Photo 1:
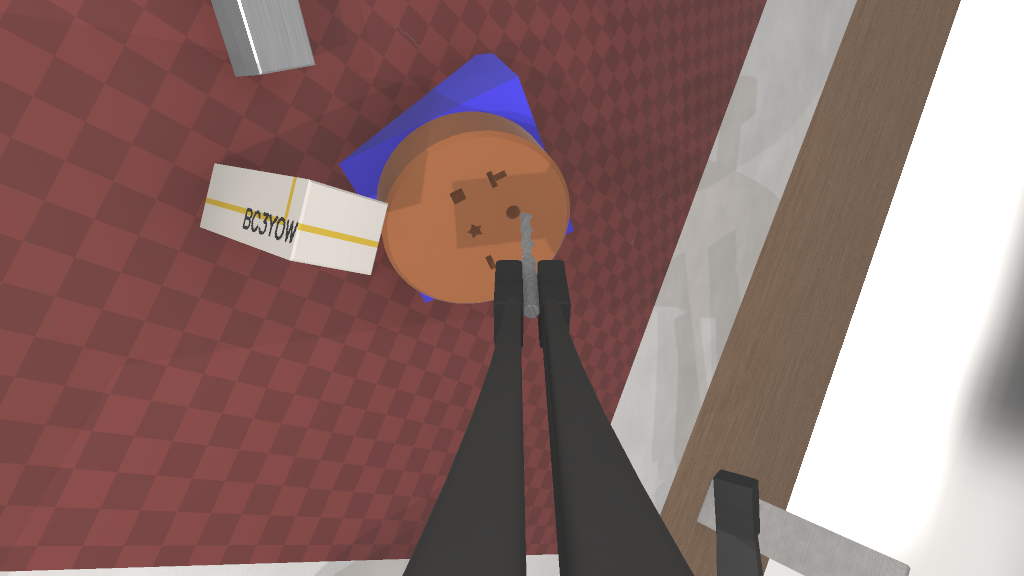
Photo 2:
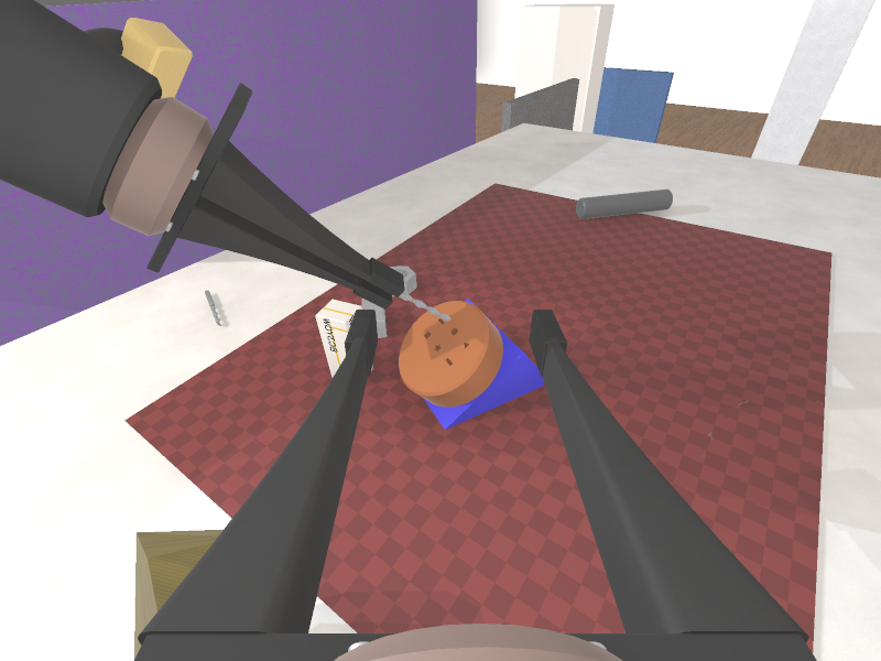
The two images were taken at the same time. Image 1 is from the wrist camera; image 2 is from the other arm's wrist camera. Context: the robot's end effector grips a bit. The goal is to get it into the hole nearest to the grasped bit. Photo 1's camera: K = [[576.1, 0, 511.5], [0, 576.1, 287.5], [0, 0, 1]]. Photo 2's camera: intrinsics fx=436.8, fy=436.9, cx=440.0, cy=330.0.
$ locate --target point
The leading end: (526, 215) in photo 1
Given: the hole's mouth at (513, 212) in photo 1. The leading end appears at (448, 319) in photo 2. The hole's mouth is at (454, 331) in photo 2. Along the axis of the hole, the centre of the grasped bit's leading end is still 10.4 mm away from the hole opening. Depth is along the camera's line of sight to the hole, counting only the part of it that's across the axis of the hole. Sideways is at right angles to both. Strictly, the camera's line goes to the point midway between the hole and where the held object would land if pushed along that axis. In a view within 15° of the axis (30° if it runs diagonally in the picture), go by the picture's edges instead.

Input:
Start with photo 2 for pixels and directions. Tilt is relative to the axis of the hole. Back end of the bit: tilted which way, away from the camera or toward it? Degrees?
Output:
Away from the camera, 10°

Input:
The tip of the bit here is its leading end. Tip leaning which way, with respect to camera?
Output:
Toward the camera.

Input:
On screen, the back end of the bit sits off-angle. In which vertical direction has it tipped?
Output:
Down

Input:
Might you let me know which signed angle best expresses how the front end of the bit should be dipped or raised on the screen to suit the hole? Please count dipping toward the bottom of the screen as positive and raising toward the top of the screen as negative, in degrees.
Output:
+13°

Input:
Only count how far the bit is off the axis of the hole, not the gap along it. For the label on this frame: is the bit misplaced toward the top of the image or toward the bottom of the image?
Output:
Top

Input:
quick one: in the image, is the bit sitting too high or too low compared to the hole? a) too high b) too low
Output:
a
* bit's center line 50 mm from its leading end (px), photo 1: (529, 280)
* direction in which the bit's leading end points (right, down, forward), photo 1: [0.00, -0.51, 0.86]
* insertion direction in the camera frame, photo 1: [-0.27, -0.55, 0.79]
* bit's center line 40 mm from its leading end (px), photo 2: (404, 296)
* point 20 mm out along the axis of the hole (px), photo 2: (439, 318)
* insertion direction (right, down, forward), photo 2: [0.53, 0.47, 0.71]
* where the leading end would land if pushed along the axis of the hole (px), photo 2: (456, 326)
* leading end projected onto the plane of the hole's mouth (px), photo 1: (518, 203)
